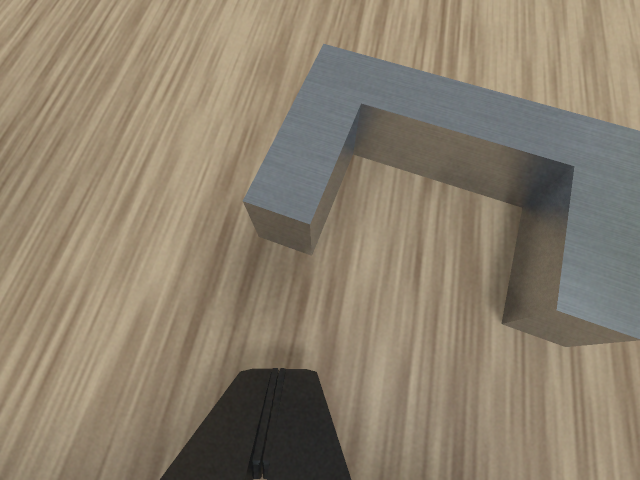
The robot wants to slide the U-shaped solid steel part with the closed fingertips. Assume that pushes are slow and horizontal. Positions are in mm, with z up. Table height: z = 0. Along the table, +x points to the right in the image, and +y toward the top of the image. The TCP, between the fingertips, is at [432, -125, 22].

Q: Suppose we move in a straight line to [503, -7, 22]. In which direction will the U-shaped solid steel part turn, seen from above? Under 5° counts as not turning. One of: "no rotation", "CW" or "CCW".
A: CW
